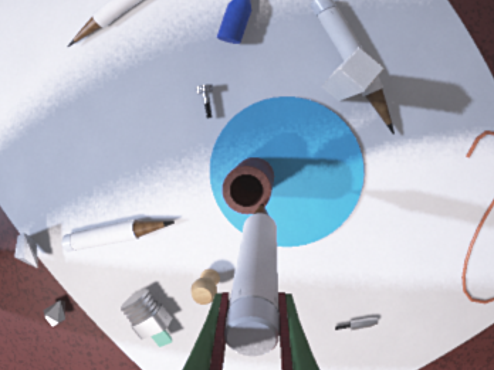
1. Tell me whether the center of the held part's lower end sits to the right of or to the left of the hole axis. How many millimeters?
Right, 9.1 mm
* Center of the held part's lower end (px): (262, 204)

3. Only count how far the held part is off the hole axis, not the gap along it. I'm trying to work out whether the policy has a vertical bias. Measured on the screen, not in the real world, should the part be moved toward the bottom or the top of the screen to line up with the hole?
Top
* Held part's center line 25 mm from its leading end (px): (260, 221)

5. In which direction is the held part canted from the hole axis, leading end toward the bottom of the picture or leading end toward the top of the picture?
Up

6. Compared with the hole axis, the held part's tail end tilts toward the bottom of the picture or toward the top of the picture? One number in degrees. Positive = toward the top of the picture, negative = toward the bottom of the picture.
-6.3
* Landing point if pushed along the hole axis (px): (262, 203)

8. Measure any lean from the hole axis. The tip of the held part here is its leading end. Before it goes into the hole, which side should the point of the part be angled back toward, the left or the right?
It should be angled back toward the right.

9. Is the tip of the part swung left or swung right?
It's swung left.
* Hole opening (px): (246, 190)
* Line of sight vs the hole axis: 13.5 degrees
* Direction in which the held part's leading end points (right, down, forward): [0.01, -0.52, 0.86]
